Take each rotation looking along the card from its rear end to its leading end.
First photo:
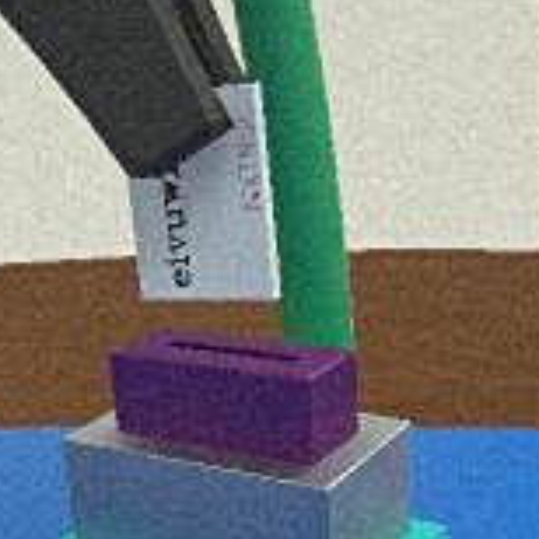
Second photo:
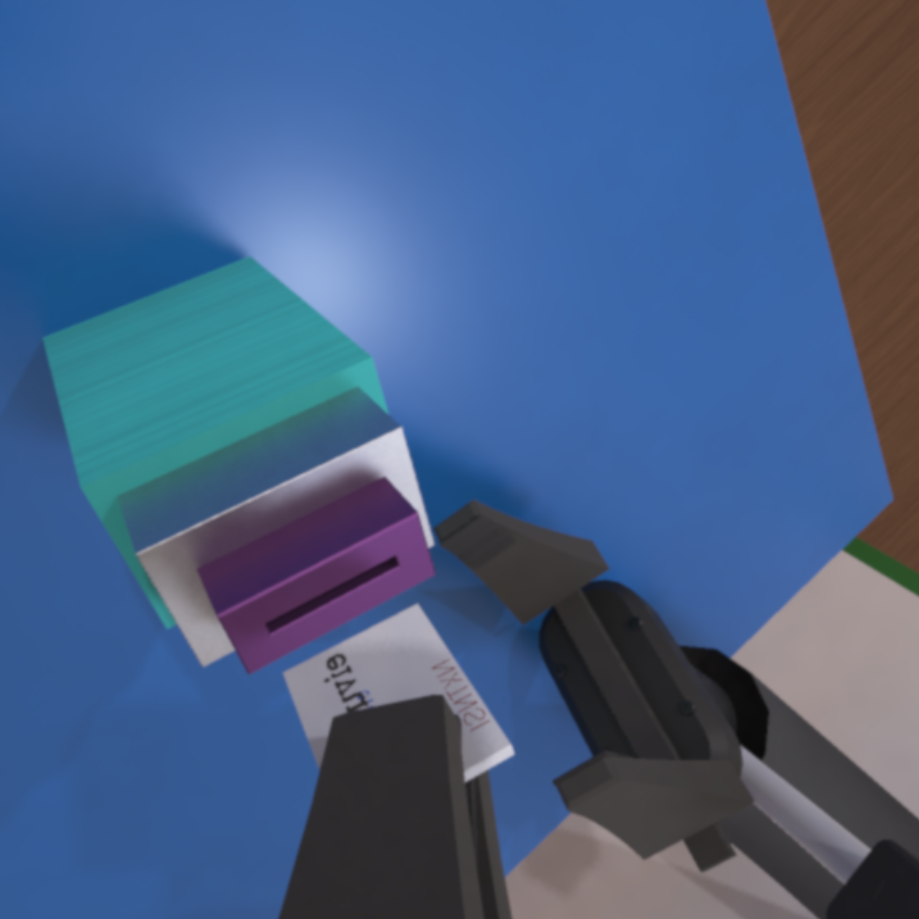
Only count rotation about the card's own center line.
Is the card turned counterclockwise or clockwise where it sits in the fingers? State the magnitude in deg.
clockwise, 7°
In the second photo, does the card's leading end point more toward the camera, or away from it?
away
